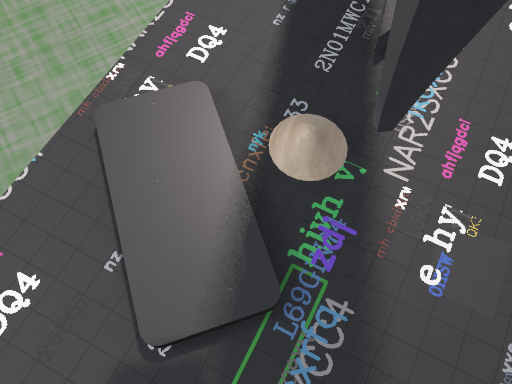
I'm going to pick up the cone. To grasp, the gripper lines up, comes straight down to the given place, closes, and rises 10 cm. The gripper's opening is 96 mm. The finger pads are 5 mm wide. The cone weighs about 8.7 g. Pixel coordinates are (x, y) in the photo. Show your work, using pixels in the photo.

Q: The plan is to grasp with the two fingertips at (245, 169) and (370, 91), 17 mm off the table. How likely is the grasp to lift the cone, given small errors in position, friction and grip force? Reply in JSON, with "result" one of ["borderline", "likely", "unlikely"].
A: Way in: clear.
The fingers overlap it by 3 mm from their tips.
They meet a corner or a slope.
That's too steep for friction to hold.
Answer: {"result": "unlikely"}
